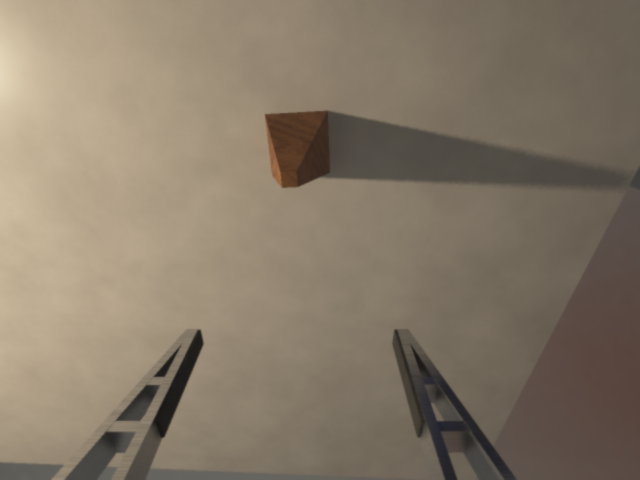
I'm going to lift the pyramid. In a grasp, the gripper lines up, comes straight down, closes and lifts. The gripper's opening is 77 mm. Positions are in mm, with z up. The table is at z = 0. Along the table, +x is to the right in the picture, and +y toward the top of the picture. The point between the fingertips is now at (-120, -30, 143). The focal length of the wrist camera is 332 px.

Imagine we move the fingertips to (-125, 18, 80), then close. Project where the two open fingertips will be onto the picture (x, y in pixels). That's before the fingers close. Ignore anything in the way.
(216, 174) and (369, 174)

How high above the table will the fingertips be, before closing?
80 mm

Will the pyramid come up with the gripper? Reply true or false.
true
